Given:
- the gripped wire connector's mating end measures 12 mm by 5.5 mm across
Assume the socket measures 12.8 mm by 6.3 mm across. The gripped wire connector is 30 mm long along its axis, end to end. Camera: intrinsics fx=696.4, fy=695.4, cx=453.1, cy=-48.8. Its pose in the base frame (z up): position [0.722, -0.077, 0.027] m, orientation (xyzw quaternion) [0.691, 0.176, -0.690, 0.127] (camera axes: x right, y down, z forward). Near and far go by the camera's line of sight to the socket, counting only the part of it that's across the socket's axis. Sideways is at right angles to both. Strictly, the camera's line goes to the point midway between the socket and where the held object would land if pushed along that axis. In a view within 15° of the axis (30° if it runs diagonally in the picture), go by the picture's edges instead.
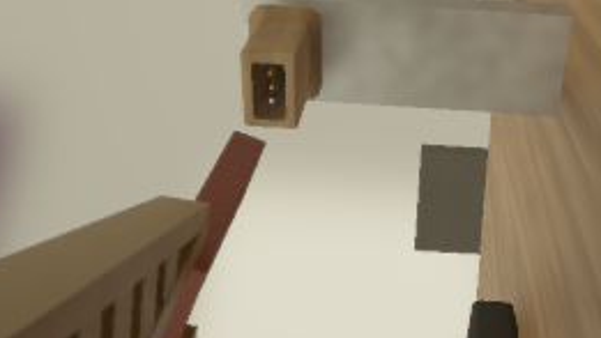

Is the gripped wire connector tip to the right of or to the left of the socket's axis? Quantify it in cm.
Right, 0.03 cm

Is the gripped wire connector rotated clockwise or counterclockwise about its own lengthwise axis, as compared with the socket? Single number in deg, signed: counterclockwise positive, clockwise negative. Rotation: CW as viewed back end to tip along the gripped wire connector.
-19.8

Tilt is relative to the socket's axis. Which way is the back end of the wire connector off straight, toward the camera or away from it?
Toward the camera, by 6.0°.

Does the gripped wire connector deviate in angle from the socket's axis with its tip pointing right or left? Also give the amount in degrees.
Right, 2.3°

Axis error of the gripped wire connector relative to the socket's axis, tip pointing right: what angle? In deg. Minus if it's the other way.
+2.3

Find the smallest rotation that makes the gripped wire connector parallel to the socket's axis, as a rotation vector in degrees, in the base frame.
[0, 0, -6]

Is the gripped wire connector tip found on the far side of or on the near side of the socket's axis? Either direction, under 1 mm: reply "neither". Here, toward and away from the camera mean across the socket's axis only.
neither

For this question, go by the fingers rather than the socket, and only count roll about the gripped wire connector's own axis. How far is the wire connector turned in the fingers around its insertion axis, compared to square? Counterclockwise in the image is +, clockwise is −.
-13.1°

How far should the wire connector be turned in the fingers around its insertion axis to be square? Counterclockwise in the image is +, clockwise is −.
13.1°

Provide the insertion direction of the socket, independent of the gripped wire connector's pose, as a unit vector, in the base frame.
[-1.00, -0.03, 0.00]

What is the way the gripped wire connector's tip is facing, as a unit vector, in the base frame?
[-0.99, -0.14, 0.00]
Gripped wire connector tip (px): [239, 164]
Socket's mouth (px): [268, 92]
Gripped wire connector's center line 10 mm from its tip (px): [218, 203]
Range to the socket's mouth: 13.8 cm
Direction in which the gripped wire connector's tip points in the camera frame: [0.00, -0.29, 0.96]

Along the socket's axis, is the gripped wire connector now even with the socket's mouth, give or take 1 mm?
No
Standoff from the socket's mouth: 1.99 cm
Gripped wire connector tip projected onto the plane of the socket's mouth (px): [270, 93]
